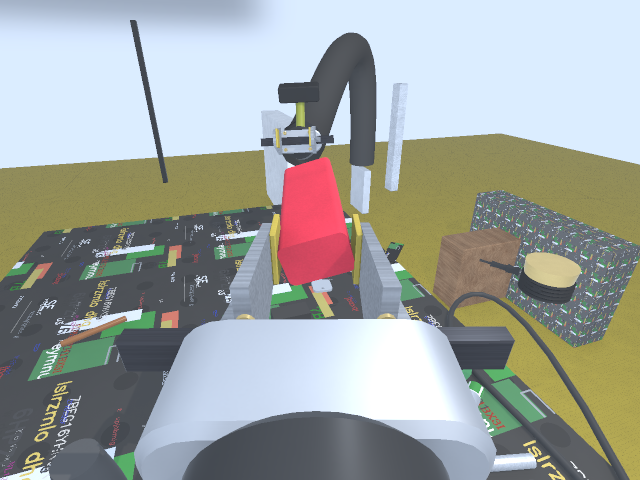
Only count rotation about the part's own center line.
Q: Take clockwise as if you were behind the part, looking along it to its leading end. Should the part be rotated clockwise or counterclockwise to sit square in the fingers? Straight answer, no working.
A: Clockwise

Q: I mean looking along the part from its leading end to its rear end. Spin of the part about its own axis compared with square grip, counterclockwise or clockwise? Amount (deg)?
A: Clockwise, 17 degrees
